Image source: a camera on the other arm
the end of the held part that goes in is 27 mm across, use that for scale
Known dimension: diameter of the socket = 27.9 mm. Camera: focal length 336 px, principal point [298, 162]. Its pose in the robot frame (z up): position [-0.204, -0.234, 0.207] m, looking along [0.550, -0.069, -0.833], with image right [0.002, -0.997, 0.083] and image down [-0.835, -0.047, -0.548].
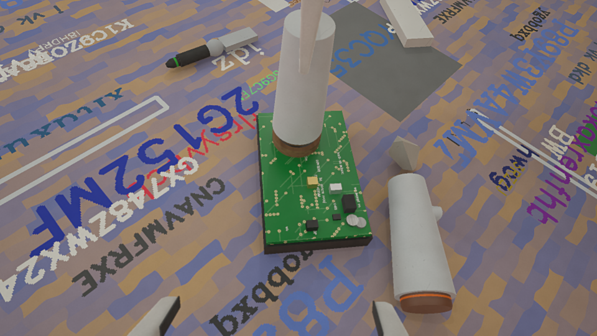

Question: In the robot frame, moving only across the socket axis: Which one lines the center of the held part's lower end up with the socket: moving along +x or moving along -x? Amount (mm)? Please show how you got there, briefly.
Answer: Move right ≈ 0.2 mm, along [-0.09, -1.00, 0.00]
Move farther from the camera ≈ 5.4 mm, along [1.00, -0.09, 0.00]
x: 0.2 × -0.09 + 5.4 × 1.0 = 5.4 mm
=> +x, 5.4 mm

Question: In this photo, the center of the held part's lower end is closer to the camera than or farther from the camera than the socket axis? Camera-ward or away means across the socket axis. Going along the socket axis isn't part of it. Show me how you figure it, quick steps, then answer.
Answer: Bottom at [296, 130], socket at [297, 131]
Gap along the axis ≈ 7.4 mm
Pushed straight in, it lands at [296, 137]
Its miss has a component of 6.2 px closer to the camera
Scale that way ≈ 1.14 px/mm
Offset = 6.2 / 1.14 = 5.4 mm
=> closer

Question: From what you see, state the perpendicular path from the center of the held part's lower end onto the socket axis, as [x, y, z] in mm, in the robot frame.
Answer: [5.4, -0.7, 0.0]

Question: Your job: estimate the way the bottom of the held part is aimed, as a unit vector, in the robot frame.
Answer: [0.00, 0.00, -1.00]

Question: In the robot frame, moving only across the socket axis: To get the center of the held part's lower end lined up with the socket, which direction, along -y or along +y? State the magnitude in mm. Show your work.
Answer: Move right ≈ 0.2 mm, along [-0.09, -1.00, 0.00]
Move farther from the camera ≈ 5.4 mm, along [1.00, -0.09, 0.00]
y: 0.2 × -1.0 + 5.4 × -0.09 = -0.7 mm
=> -y, 0.7 mm
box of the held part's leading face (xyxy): [277, 116, 315, 146]
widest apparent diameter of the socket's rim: 40 px
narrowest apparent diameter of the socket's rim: 31 px
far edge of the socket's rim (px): [298, 116]
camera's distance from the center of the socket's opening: 23.4 cm
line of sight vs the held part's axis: 39°
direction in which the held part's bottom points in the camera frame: [-0.08, 0.55, 0.83]
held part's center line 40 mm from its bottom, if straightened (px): [302, 86]
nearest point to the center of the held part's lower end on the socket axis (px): [297, 124]
